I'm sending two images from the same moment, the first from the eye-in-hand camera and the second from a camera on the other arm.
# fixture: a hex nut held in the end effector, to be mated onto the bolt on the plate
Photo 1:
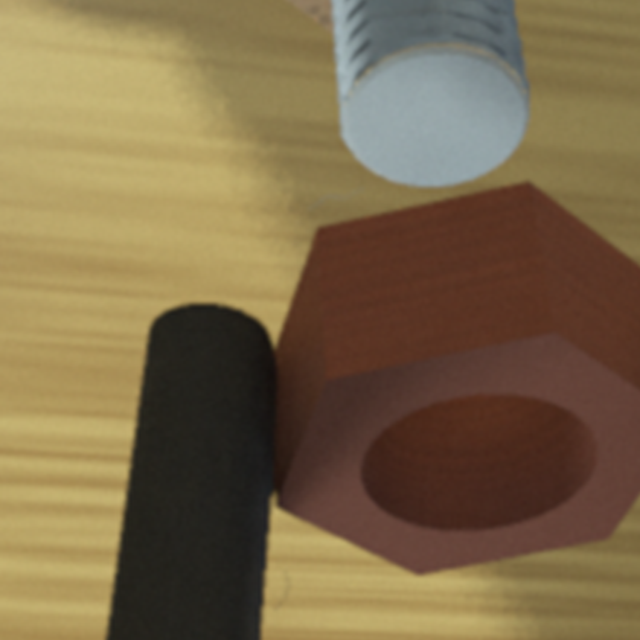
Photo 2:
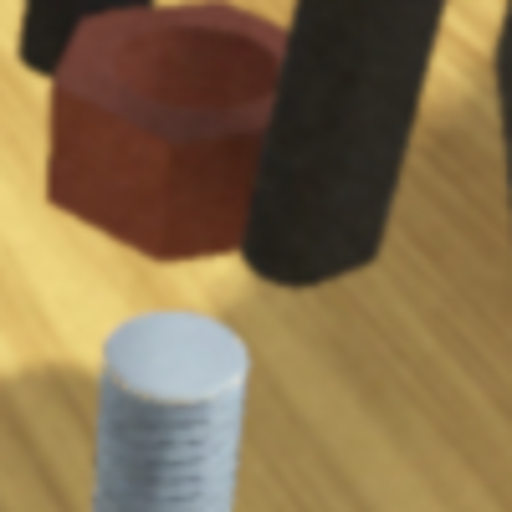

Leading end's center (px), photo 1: (460, 317)
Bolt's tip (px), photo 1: (437, 123)
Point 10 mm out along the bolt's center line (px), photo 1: (448, 211)
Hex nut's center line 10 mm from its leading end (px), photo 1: (474, 425)
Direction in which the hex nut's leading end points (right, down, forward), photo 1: [-0.10, -0.81, 0.58]
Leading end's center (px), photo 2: (188, 185)
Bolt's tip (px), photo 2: (175, 351)
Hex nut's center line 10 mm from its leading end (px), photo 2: (195, 98)
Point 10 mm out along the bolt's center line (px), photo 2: (181, 274)
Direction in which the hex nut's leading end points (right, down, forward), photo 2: [-0.06, 0.87, 0.50]
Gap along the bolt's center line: 20.9 mm
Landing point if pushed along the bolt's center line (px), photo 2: (174, 352)
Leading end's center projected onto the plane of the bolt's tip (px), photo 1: (437, 122)
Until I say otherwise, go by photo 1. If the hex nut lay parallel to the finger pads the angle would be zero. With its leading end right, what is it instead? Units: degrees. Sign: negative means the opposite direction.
-6
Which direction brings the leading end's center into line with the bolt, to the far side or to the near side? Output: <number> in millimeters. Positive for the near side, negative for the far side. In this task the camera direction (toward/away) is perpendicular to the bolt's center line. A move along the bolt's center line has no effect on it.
-0.1
